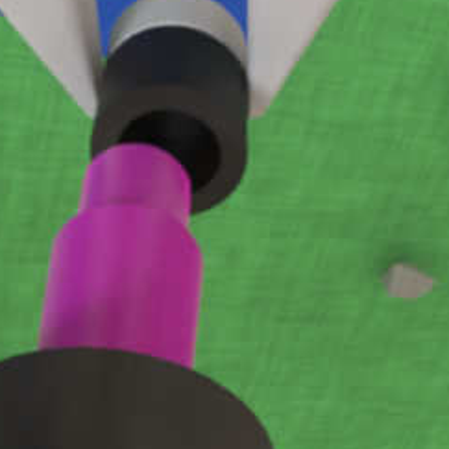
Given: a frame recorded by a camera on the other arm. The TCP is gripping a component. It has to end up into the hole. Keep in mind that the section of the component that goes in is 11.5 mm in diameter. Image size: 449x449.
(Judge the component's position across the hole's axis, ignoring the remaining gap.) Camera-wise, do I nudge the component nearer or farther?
farther
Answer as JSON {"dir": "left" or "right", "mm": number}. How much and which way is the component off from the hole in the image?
{"dir": "left", "mm": 3.1}
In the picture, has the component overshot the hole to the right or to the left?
It has overshot to the left.
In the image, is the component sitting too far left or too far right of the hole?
Left
